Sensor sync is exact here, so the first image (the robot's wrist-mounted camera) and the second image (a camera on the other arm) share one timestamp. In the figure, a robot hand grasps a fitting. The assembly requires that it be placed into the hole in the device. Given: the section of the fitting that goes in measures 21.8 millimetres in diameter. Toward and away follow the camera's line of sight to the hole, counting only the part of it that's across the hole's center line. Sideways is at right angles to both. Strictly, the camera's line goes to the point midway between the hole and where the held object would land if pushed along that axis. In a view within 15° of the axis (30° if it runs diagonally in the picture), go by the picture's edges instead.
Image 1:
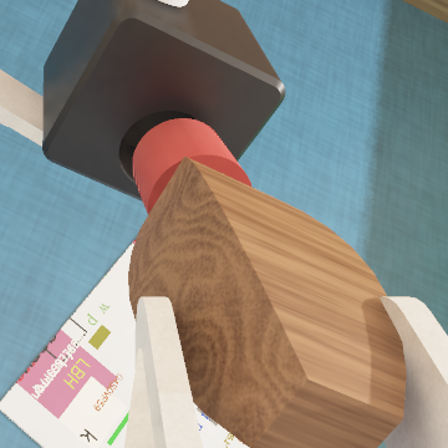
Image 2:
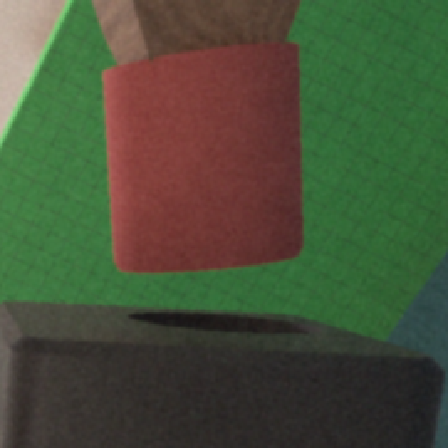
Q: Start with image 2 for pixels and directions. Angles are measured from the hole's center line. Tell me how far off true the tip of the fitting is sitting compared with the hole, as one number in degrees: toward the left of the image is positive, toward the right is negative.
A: -8°
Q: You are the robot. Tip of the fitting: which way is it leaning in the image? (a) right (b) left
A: a
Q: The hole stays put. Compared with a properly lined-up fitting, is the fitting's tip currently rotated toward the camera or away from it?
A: The tip is rotated 3° away from the camera.
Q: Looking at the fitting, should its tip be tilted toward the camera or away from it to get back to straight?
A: toward
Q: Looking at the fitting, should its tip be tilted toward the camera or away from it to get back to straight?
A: toward
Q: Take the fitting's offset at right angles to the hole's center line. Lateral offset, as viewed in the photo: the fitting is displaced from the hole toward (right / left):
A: Left
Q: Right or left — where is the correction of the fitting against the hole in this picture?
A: Right
